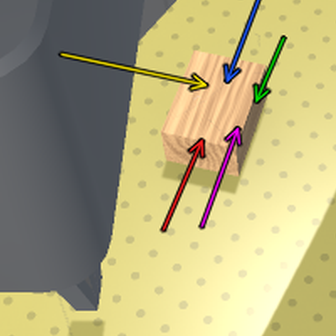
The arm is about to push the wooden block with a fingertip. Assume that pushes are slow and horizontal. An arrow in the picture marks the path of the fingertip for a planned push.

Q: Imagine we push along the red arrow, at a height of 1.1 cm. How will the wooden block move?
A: It slides along with almost no turn.

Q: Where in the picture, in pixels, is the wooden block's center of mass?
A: (216, 112)

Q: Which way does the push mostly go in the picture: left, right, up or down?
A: up

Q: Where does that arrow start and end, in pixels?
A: From (163, 229) to (201, 141)
